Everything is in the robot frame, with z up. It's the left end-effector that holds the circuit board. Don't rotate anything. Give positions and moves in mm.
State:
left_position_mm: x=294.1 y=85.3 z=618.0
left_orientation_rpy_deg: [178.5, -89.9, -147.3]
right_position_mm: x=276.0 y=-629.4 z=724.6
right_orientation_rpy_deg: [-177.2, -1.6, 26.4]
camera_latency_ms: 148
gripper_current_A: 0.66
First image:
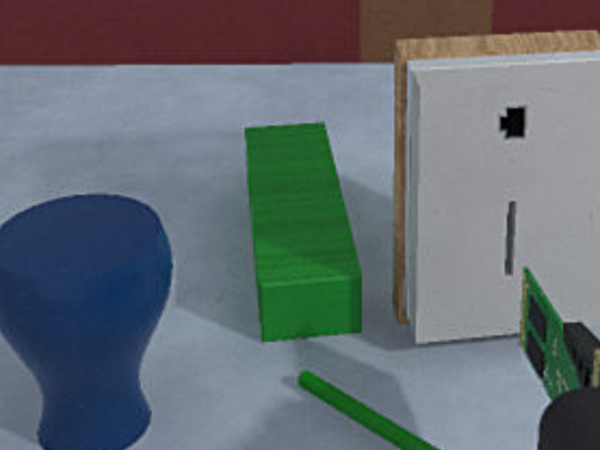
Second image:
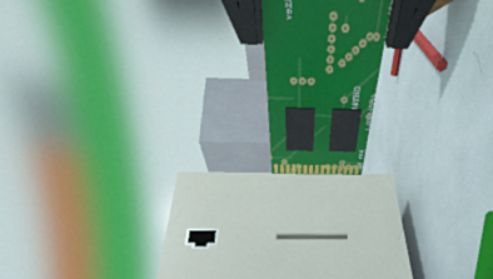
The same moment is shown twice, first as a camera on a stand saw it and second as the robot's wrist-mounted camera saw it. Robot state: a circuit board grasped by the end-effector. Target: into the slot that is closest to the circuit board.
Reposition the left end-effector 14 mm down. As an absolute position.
x=294.1 y=85.3 z=604.0

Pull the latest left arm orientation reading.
[178.5, -89.9, -147.3]
